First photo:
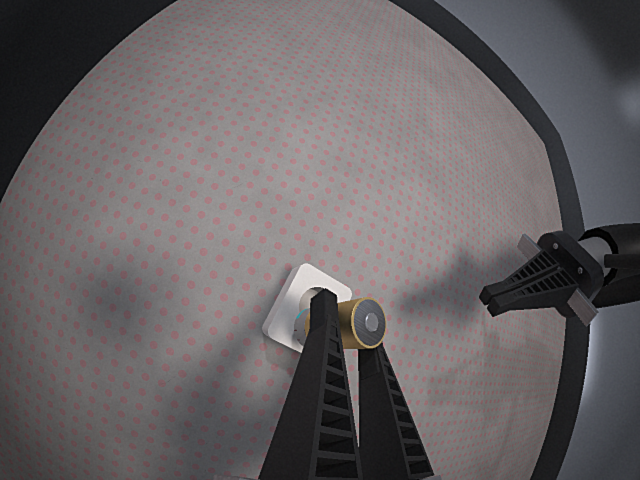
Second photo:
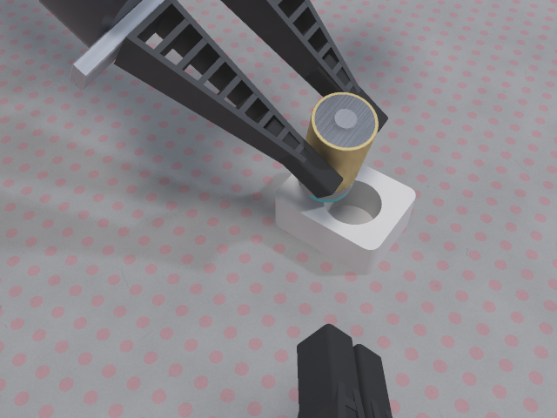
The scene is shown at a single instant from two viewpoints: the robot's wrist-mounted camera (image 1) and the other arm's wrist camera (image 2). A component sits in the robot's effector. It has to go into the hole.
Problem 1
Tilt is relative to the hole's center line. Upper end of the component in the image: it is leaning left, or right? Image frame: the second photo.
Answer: right
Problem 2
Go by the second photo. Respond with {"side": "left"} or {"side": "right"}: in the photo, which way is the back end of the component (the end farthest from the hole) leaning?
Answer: {"side": "right"}
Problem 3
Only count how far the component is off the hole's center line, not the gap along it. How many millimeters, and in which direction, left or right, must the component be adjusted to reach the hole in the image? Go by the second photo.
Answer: 14 mm, right
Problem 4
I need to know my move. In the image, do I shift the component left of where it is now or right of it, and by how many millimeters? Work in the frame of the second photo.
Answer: Right of it, 14 mm
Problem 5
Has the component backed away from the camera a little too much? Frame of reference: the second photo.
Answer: Yes
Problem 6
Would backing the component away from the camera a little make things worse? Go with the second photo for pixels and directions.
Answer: Yes
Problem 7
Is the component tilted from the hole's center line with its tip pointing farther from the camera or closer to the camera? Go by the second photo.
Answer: Farther
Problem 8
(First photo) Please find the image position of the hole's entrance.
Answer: (318, 306)
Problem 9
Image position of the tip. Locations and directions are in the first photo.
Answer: (311, 328)
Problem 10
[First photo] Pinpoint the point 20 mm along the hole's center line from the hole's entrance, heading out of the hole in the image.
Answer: (330, 306)
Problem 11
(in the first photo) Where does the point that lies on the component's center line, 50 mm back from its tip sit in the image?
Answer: (370, 322)
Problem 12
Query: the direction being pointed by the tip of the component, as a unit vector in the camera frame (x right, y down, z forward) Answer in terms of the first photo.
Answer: [-0.61, 0.29, 0.74]
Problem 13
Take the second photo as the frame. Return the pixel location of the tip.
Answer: (325, 177)
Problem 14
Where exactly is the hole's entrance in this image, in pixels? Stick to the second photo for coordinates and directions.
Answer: (352, 201)
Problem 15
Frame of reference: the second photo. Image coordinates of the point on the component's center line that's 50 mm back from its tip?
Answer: (345, 120)
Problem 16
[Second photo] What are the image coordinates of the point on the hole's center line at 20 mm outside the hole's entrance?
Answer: (357, 172)
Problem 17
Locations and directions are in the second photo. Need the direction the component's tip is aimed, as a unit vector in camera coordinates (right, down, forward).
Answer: [-0.07, 0.38, 0.92]
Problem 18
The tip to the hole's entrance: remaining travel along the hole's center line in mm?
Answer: 6 mm
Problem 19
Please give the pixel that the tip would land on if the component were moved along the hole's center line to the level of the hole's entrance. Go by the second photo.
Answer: (324, 186)
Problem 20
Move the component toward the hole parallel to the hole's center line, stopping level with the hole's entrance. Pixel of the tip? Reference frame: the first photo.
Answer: (307, 327)
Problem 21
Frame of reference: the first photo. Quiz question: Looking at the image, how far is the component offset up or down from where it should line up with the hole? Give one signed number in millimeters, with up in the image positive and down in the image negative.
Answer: -15 mm
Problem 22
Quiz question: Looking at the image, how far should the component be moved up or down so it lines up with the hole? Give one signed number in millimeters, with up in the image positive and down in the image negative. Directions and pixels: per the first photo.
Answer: +15 mm
